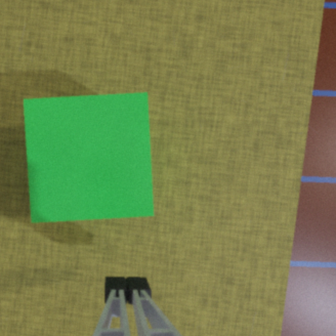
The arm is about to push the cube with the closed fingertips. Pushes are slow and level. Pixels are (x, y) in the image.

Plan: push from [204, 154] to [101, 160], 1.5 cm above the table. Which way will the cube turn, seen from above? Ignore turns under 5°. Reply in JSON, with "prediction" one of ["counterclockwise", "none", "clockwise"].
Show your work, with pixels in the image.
In the image, it goes mostly left.
The center of mass is at [92, 161].
The push's line passes through the center of mass.
Pushing left, through the center of mass, slides it with almost no turn.
Answer: {"prediction": "none"}
